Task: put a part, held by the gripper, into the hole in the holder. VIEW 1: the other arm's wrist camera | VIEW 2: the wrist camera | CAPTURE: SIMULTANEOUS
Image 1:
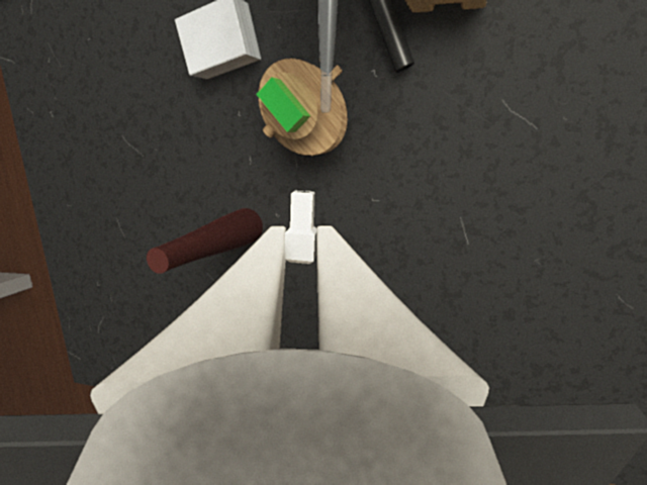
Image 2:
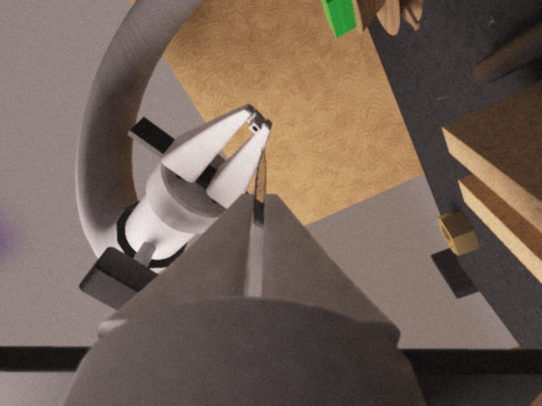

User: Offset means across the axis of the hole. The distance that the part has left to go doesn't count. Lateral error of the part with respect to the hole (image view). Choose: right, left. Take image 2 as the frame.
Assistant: Right
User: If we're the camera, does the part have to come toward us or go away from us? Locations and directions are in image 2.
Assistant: toward us
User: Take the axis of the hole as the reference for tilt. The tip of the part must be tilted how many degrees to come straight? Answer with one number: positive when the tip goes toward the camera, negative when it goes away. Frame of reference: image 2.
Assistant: +2°
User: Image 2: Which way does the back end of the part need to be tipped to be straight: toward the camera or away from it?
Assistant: The back end needs to be tipped away from the camera.
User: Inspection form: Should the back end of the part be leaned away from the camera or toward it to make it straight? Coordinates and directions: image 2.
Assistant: The back end should be leaned 2° away from the camera.
